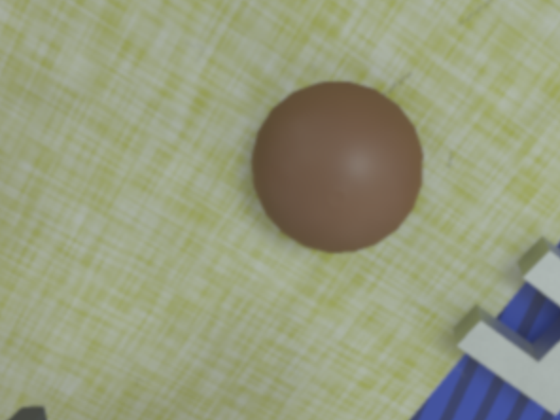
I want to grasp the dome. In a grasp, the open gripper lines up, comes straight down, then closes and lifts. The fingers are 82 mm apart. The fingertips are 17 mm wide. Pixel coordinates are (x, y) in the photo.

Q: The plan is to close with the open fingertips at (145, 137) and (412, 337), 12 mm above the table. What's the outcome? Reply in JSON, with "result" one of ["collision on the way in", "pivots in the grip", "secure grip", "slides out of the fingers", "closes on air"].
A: {"result": "slides out of the fingers"}
